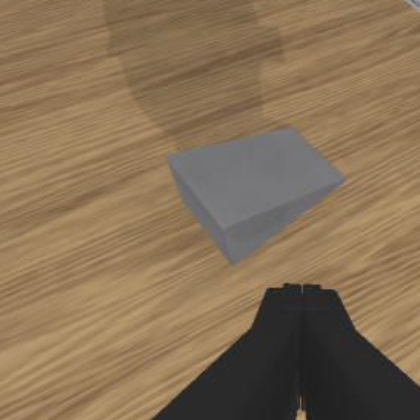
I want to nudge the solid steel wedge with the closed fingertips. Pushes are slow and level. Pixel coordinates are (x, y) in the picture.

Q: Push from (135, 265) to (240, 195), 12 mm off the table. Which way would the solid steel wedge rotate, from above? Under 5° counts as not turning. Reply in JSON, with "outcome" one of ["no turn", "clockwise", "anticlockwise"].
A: {"outcome": "no turn"}
